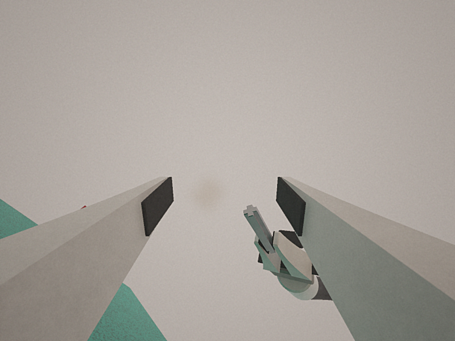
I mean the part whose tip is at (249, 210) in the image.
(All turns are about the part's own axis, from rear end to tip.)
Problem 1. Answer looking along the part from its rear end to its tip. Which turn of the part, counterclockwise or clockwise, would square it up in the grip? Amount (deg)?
Counterclockwise, 22°
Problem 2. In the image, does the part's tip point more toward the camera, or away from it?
Toward
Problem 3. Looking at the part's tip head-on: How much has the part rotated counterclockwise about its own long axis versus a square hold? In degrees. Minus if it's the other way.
22
